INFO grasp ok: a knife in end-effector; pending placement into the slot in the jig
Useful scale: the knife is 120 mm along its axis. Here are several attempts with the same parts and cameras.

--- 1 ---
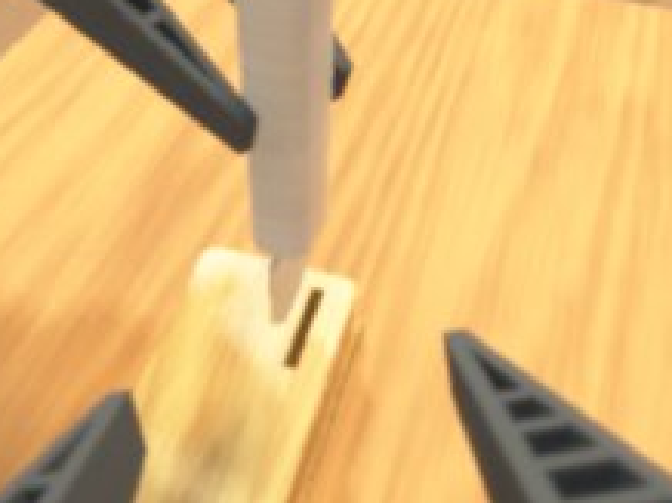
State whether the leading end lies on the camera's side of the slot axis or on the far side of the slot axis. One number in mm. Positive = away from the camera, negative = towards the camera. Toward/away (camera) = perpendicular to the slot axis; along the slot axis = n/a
0.2
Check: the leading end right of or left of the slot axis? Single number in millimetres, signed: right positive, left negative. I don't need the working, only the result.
-3.4
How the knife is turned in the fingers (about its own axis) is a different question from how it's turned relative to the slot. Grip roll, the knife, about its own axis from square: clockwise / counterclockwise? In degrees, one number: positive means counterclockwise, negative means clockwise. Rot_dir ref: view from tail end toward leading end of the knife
29
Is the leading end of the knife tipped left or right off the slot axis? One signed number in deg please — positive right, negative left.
0
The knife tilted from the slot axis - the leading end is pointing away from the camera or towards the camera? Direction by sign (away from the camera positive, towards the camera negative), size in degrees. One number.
0
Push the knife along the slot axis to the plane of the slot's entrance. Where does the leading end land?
(292, 326)
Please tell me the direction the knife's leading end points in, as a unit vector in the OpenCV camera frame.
[-0.04, 0.60, 0.80]
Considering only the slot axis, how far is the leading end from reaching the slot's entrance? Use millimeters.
10.0 mm

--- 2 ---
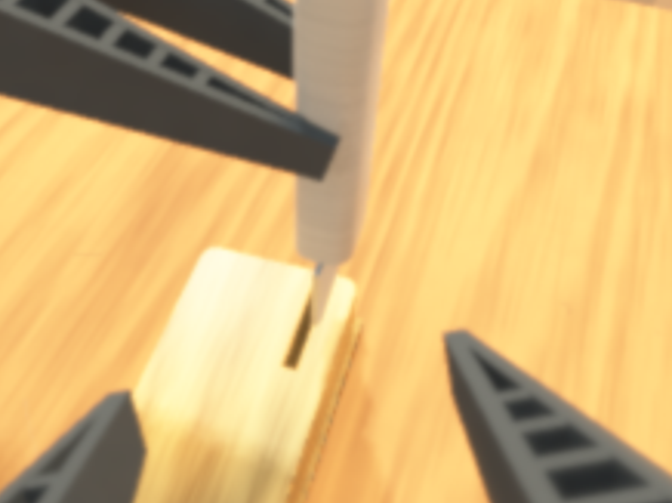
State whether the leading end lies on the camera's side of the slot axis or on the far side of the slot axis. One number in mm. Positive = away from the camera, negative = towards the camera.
3.6
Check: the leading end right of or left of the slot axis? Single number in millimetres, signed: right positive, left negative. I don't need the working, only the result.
6.2
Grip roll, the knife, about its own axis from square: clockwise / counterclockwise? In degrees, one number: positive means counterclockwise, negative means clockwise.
3
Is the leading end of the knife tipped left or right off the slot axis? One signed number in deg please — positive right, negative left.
-1
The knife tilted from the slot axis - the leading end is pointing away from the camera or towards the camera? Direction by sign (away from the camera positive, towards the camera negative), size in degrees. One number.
3
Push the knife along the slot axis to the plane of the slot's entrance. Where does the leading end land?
(326, 316)
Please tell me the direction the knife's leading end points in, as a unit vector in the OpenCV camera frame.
[-0.06, 0.55, 0.83]
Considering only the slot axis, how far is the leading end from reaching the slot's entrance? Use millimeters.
6.6 mm
